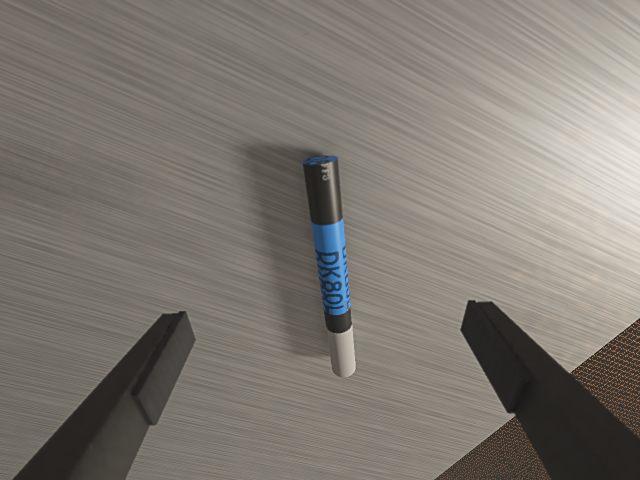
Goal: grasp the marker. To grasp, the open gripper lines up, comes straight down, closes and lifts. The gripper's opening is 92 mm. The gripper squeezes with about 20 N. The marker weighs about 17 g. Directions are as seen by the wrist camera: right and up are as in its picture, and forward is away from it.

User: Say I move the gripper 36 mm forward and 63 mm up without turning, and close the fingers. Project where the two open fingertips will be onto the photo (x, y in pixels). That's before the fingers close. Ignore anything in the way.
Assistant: (224, 166) and (423, 157)

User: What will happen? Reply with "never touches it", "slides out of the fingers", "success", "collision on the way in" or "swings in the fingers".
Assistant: success
